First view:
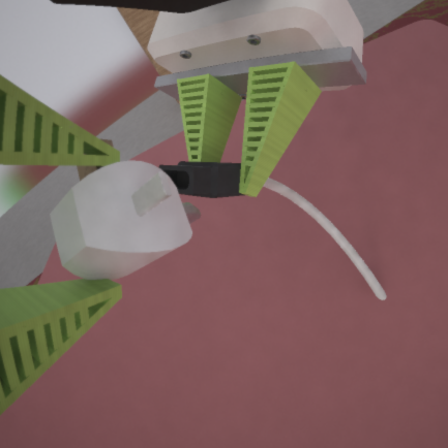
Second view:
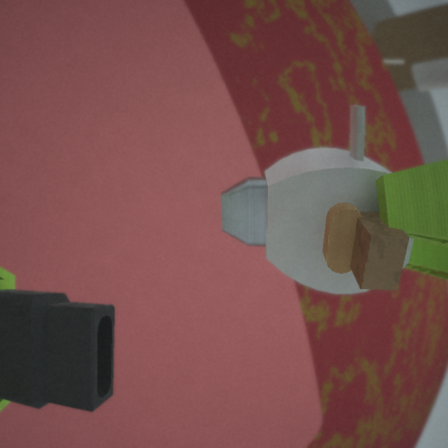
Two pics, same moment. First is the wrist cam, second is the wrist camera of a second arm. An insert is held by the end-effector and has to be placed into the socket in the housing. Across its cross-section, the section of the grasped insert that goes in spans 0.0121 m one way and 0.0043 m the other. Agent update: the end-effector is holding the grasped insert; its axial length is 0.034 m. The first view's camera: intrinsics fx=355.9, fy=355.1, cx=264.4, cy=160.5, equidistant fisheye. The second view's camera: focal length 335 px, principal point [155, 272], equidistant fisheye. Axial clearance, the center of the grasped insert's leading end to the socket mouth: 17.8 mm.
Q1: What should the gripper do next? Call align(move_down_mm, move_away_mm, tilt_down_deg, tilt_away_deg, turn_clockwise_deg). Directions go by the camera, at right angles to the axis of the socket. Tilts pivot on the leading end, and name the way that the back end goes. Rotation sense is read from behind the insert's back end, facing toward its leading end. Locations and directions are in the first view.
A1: align(-11.1, 24.0, 1, 0, 31)
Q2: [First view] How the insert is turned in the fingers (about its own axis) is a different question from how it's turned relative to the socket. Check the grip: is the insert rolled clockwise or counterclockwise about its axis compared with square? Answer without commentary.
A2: counterclockwise
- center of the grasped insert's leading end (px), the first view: [191, 217]
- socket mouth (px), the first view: [174, 179]
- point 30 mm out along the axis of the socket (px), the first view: [95, 180]
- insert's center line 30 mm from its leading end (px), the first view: [82, 227]
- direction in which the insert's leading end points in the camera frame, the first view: [0.54, 0.05, 0.84]
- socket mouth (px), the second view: [104, 357]
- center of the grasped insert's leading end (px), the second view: [222, 211]
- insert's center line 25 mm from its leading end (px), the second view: [361, 215]
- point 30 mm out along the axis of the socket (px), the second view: [292, 371]
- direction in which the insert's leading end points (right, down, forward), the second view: [-0.96, -0.03, 0.28]
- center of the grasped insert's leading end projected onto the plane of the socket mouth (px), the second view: [125, 212]
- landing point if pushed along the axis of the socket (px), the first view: [234, 211]
